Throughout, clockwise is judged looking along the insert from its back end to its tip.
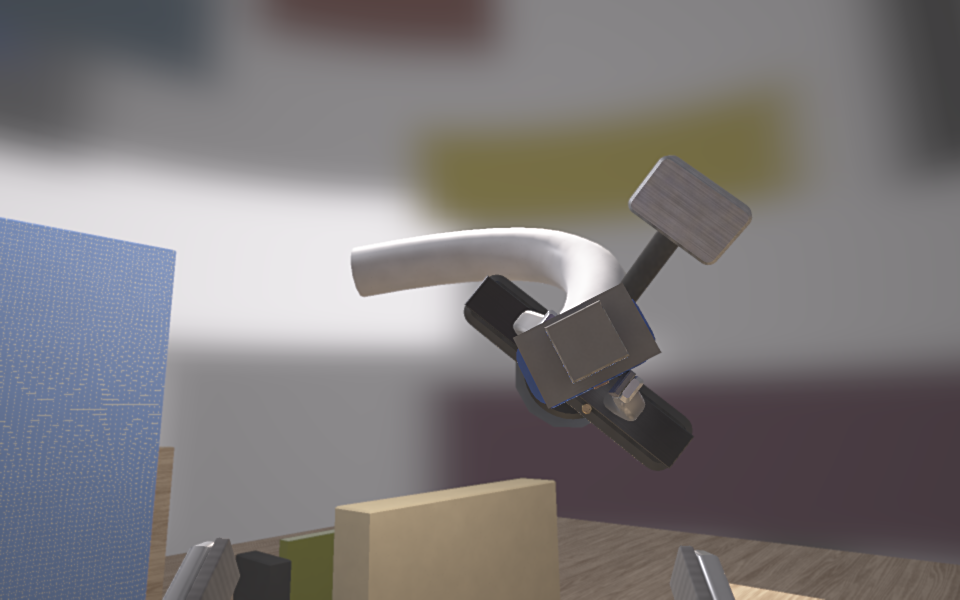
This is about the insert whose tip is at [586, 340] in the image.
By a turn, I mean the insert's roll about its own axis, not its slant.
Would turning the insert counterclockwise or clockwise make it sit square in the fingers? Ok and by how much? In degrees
clockwise, 25 degrees
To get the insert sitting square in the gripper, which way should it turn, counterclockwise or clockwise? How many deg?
clockwise, 25 degrees
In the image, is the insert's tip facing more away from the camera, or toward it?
toward
